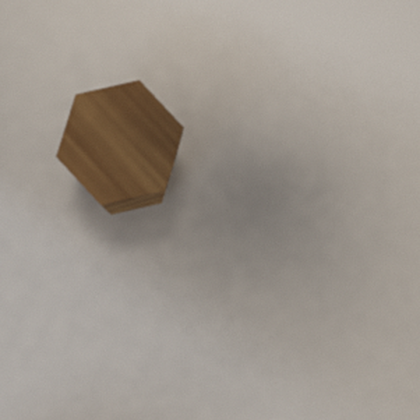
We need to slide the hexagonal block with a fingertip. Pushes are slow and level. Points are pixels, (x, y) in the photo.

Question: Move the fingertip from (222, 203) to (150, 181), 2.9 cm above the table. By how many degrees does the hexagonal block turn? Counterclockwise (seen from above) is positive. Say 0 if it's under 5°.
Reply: -11
